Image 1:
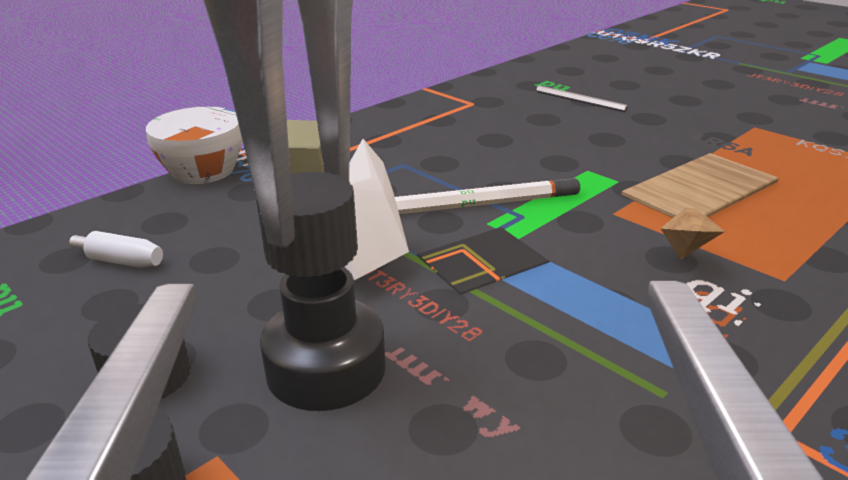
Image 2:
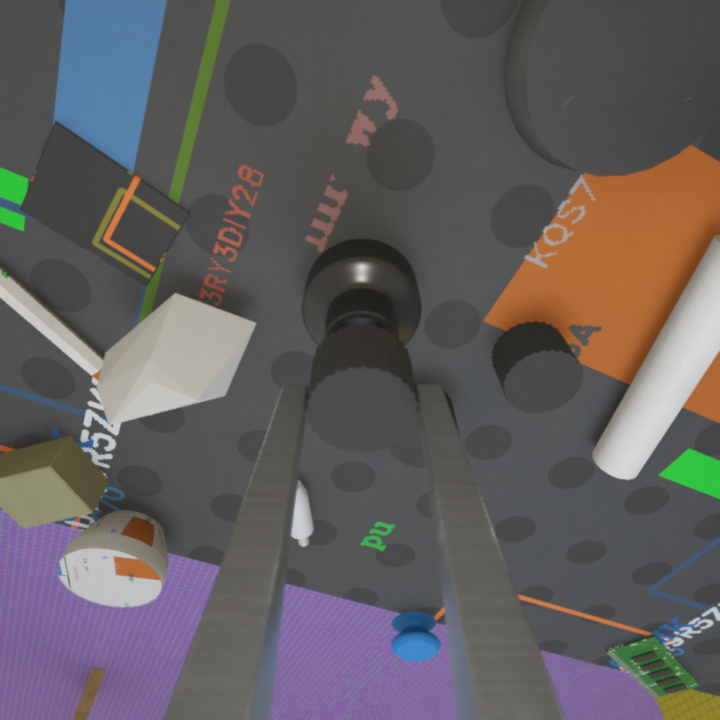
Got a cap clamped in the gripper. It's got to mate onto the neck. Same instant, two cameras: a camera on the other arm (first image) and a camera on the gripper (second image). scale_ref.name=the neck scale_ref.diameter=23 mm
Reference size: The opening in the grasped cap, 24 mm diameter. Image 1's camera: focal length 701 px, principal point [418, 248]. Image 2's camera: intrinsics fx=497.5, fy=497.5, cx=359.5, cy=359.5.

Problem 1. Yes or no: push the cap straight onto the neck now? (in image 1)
Yes. It's lined up and straight, so guide it straight on.
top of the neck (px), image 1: [316, 280]
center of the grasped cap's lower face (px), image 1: [311, 251]
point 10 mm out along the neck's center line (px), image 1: [313, 253]
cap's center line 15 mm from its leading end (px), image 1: [306, 207]
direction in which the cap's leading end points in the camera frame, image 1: [0.02, 0.85, 0.53]
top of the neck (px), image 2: [361, 345]
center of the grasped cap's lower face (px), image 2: [361, 367]
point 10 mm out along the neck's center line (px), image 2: [361, 364]
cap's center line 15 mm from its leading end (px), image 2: [362, 400]
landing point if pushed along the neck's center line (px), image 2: [361, 346]
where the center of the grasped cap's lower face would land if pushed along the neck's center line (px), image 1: [315, 280]
